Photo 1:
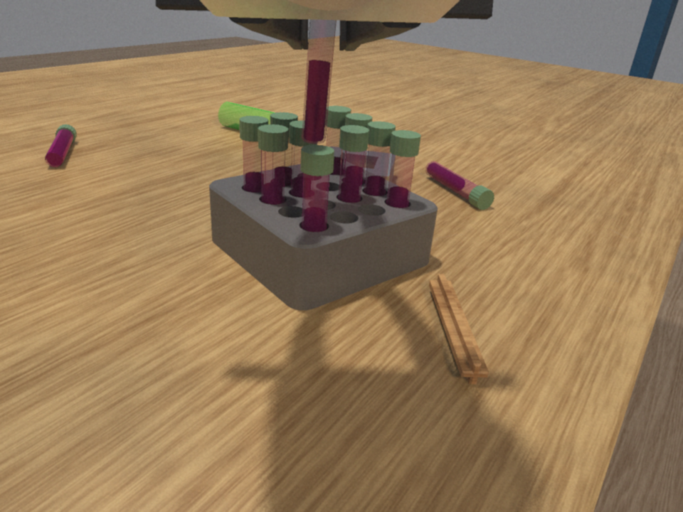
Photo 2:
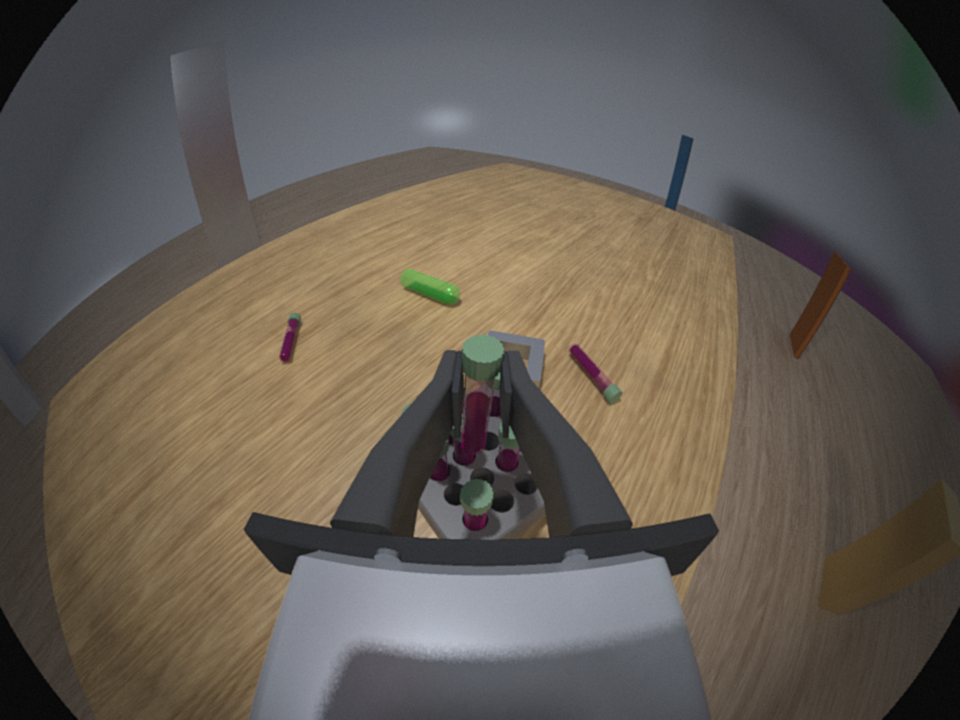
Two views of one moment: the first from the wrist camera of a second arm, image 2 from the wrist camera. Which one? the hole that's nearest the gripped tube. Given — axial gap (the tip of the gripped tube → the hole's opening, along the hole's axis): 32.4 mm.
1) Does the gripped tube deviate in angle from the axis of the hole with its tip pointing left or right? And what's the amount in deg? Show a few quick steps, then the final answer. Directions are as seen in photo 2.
Tip at [473, 445]
50 mm back along its center line: [479, 378]
If it were straight, that would be at [475, 378]
The difference has a component of 4.9 px right
At about 2.62 px/mm, that's 4.9 / 2.62 = 1.9 mm
Its tail end leans asin(1.9 / 50) = 2° that way, so its tip points left
So: Left, 2°
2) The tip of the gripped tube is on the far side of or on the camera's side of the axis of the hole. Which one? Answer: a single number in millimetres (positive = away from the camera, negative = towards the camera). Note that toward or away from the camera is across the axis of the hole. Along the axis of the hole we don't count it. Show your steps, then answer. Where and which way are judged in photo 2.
Photo 2: tip at [473, 445], hole at [482, 477]
Photo 1: tip at [313, 140], hole at [322, 204]
Let g be the gap along the axis, d the offset away from photo 2's camera, and s the offset to the right in photo 2
s ≈ -5.9 mm
In photo 2 it looks 15.6 mm out along the axis: 0.43 g + 0.9 d + 0.03 s = 15.6
In photo 1 it looks 30.6 mm out along the axis: 0.92 g + 0.4 d - 0.01 s = 30.6
Solving: g = 32.3 mm, d = 2.1 mm
So: +2.1
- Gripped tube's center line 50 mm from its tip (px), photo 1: [322, 30]
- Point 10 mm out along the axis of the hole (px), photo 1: [323, 186]
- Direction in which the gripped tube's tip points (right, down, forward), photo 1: [-0.10, 0.87, 0.49]
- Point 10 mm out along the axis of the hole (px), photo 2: [482, 470]
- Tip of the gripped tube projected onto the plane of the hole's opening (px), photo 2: [472, 474]
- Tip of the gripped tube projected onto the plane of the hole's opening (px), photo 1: [310, 202]
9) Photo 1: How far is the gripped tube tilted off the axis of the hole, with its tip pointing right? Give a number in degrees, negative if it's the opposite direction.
-2
